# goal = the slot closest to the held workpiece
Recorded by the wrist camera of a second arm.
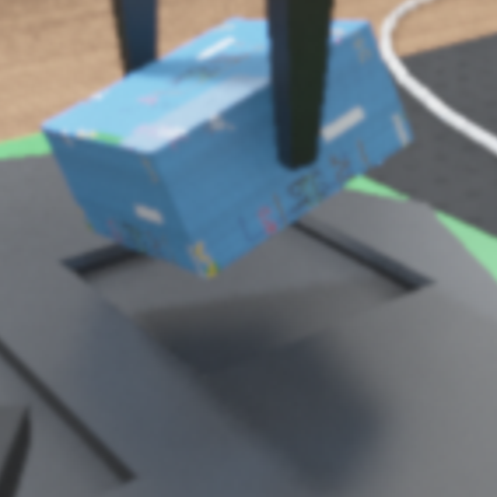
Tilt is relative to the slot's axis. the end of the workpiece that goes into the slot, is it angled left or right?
right
